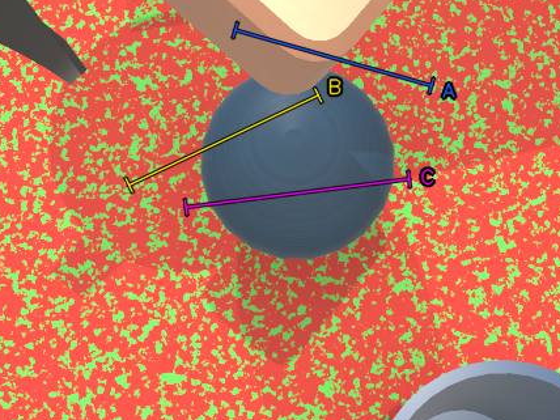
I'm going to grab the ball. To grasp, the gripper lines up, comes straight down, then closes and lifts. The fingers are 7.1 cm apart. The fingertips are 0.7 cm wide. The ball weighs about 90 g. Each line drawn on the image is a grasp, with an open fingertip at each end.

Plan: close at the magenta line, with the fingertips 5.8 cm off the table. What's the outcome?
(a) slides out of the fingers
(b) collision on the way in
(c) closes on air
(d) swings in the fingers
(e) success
a
